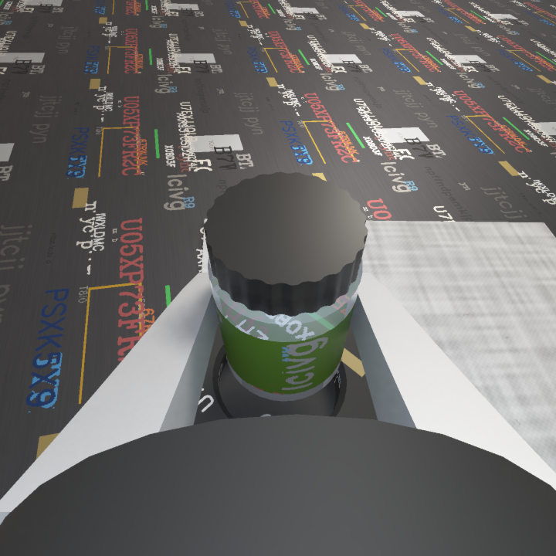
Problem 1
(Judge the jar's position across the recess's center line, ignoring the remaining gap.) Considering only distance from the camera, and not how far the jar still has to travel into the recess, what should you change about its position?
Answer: Move it closer to the camera
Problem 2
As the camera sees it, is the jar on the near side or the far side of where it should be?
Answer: the far side
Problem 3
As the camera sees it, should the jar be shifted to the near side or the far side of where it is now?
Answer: the near side
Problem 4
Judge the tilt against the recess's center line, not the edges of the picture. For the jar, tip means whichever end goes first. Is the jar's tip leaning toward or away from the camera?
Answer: It's leaning away from the camera.
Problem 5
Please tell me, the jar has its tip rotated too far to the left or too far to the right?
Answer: Too far to the right.
